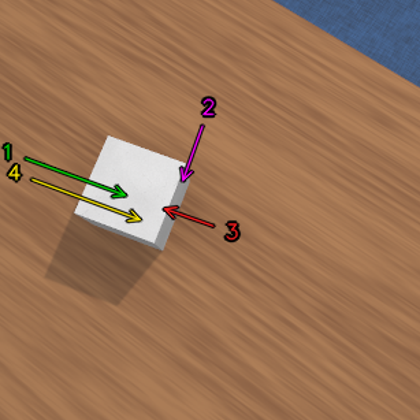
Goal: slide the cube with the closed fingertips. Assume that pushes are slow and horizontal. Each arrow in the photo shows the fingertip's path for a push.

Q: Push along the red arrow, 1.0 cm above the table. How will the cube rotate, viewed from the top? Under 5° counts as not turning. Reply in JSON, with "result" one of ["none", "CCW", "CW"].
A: {"result": "none"}
